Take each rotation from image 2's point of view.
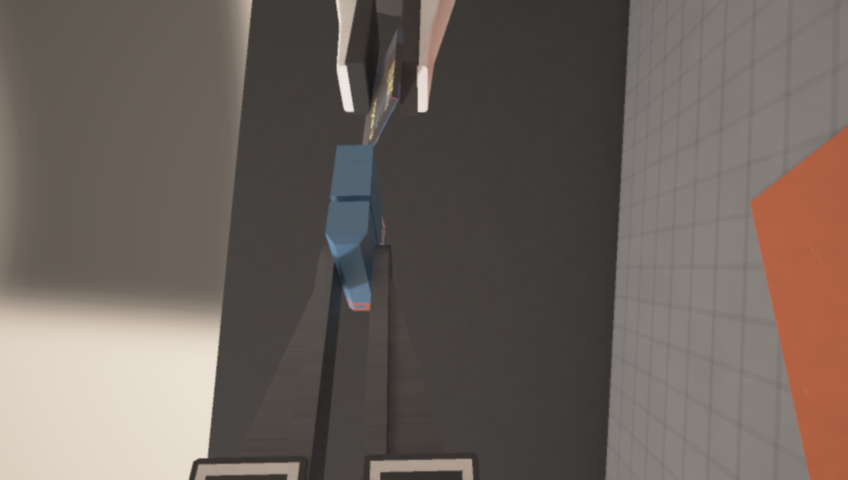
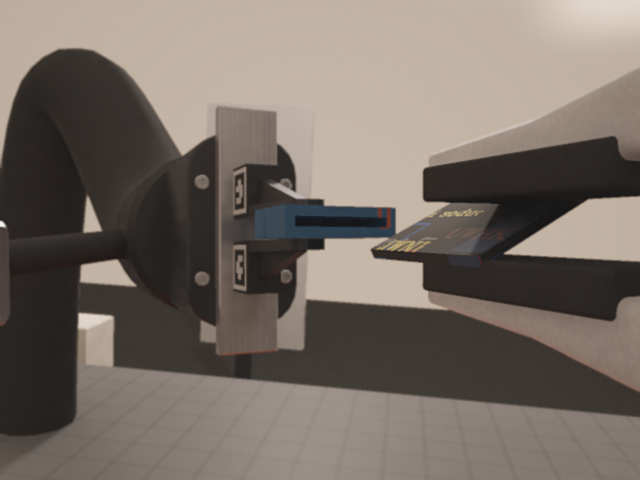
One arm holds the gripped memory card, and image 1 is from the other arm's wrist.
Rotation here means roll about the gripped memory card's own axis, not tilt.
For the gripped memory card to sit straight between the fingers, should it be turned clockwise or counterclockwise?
Clockwise
